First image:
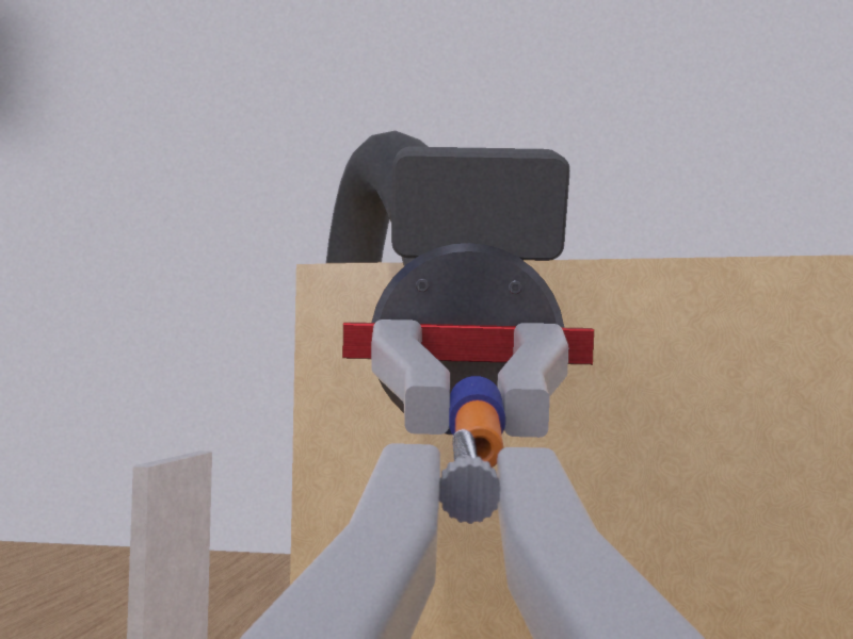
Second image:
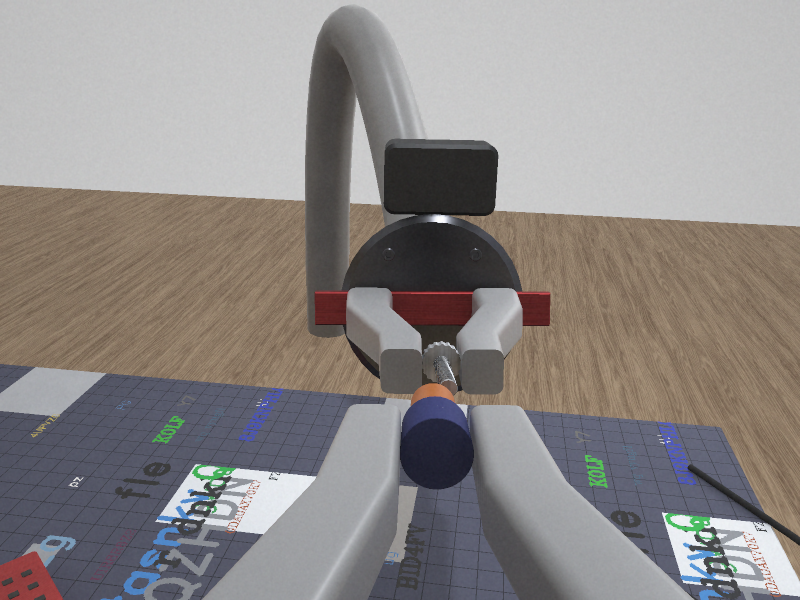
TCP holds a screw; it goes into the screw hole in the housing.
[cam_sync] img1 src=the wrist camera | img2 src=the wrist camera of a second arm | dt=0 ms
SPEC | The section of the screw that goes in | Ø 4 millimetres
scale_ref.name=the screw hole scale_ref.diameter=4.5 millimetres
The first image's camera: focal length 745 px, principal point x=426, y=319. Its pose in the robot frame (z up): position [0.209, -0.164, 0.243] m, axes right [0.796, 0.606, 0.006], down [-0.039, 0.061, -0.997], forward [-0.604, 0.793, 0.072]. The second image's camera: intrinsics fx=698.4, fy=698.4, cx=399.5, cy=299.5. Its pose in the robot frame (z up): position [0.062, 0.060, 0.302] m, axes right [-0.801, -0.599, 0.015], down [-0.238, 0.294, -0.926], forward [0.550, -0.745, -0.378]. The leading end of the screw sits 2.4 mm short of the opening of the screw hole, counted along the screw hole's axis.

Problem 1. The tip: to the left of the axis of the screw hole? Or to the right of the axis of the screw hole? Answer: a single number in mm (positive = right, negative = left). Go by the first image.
-3.0
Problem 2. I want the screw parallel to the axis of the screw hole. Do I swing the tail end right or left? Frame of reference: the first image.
Left
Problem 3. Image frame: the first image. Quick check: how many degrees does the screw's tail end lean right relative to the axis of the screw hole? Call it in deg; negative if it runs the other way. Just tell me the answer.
2
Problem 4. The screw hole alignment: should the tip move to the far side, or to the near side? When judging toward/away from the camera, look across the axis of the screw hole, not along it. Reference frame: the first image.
Far side
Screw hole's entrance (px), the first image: x=479, y=449
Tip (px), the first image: x=463, y=439
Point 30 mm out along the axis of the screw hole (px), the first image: x=486, y=522
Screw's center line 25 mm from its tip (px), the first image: x=469, y=493
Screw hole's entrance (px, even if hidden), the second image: x=432, y=404
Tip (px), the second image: x=448, y=388
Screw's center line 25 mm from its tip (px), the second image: x=440, y=360
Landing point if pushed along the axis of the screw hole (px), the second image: x=448, y=391
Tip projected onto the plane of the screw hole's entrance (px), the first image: x=462, y=434
